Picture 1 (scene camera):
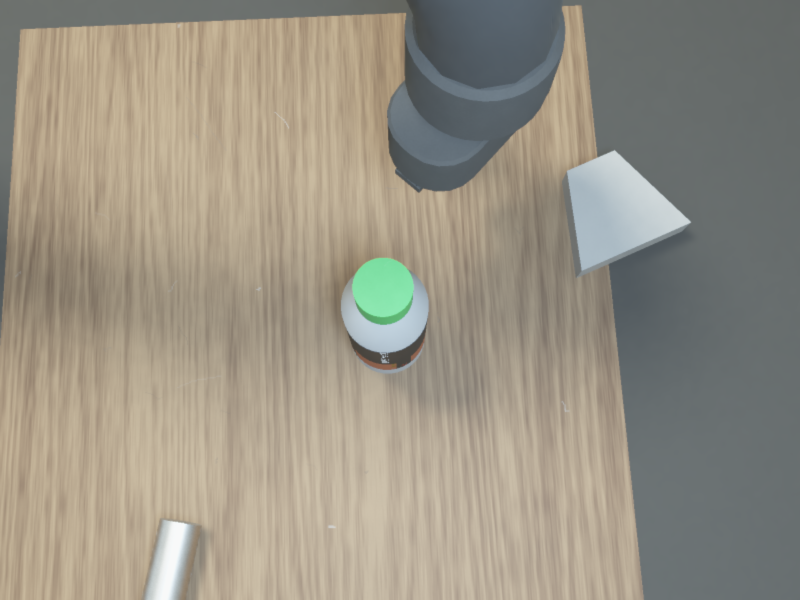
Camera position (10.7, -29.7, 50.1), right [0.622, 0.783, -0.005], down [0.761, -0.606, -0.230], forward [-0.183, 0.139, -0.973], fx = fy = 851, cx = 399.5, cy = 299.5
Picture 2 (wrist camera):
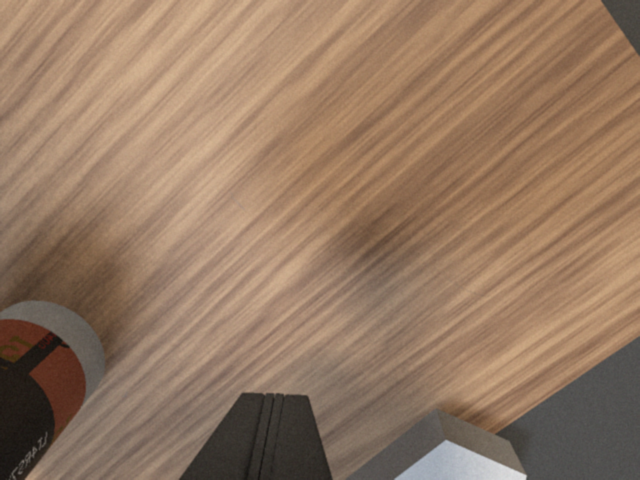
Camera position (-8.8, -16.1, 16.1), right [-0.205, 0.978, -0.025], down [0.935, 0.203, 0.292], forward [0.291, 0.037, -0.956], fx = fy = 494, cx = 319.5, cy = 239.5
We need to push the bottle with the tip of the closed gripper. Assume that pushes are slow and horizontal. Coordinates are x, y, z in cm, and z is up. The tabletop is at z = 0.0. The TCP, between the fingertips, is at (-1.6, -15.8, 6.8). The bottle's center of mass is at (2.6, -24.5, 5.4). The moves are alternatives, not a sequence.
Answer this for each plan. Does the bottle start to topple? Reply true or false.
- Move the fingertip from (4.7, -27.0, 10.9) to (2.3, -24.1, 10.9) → true
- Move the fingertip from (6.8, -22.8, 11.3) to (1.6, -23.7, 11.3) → true
